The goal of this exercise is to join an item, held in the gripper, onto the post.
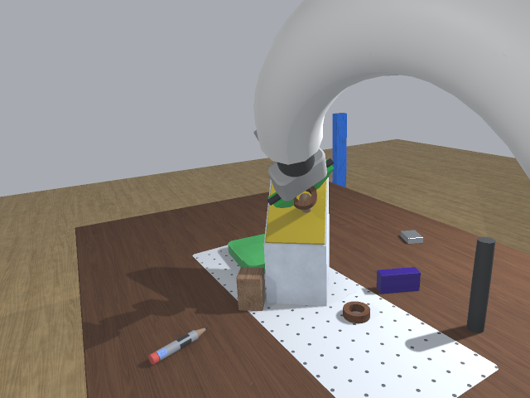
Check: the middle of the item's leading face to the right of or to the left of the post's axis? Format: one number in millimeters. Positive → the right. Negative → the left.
-1
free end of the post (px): (305, 198)
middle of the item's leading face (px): (304, 198)
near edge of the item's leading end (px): (306, 209)
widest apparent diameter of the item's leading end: 26 px
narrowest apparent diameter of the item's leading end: 23 px
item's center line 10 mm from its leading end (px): (303, 195)
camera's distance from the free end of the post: 63.6 cm
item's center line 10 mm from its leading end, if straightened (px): (303, 195)
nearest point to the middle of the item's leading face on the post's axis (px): (305, 198)
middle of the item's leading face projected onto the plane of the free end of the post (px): (304, 198)
